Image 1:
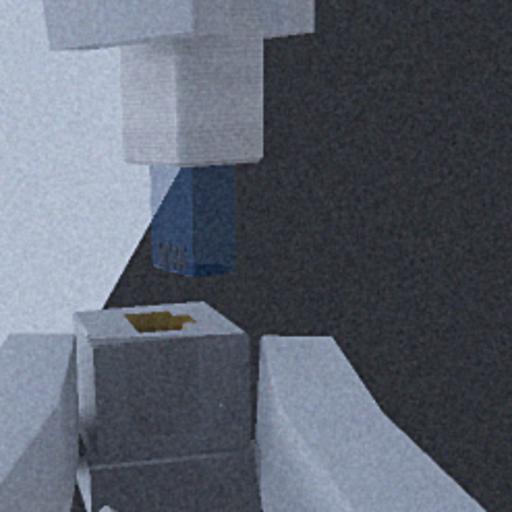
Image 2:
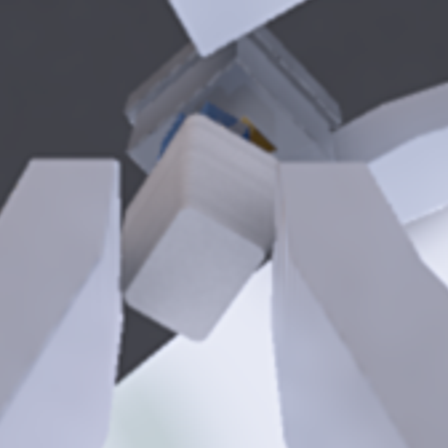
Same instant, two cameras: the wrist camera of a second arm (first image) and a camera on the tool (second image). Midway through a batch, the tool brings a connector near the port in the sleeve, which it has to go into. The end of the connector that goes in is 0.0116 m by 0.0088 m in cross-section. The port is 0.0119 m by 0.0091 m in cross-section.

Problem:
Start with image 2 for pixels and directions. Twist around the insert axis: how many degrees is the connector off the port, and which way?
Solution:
16.1°, counterclockwise
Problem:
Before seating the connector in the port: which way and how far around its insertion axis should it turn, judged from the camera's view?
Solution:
clockwise 16.1°
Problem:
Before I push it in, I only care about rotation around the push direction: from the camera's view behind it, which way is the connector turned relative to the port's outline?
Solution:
Counterclockwise
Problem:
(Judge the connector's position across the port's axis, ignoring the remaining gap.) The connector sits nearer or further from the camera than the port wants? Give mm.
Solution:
Nearer, 4.5 mm.
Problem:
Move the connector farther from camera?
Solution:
Yes
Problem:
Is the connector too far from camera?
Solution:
No
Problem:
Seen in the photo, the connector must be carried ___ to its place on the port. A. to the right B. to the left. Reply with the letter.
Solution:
A
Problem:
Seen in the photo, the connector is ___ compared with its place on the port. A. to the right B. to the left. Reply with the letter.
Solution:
B
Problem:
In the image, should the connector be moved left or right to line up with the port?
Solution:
Right
